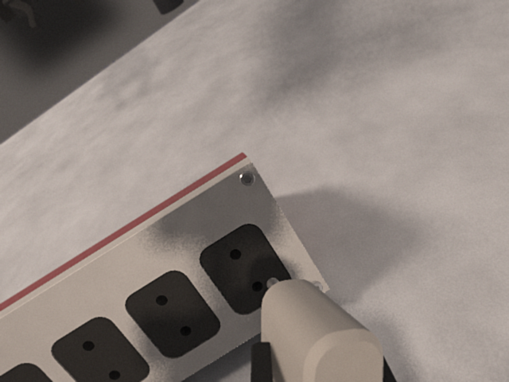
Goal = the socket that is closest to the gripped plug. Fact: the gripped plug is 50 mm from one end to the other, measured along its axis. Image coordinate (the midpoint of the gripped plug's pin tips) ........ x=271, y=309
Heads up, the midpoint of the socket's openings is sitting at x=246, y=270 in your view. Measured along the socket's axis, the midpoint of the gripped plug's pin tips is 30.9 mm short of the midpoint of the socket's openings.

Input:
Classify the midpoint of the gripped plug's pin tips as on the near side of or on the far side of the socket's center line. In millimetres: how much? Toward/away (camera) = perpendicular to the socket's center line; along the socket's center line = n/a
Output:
1.7 mm to the far side

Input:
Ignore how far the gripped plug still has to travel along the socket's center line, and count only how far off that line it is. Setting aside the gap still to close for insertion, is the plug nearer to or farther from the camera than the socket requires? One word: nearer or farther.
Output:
farther
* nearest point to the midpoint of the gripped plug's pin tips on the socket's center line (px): x=253, y=309
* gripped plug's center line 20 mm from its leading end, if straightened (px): x=282, y=347

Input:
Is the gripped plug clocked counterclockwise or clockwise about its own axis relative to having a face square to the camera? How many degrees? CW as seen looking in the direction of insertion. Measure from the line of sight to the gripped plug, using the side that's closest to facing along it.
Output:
34° clockwise

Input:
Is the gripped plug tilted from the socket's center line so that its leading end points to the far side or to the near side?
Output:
far side
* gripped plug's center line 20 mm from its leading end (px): x=292, y=338
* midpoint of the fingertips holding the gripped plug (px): x=313, y=348

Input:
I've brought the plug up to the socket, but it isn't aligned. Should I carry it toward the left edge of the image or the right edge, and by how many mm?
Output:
The left edge, 6.4 mm
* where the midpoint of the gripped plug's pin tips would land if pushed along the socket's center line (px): x=260, y=270
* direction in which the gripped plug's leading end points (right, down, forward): [-0.26, -0.07, 0.96]

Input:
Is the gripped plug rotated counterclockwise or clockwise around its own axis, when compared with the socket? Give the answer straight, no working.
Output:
clockwise

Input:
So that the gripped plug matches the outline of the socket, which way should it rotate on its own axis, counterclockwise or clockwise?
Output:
counterclockwise
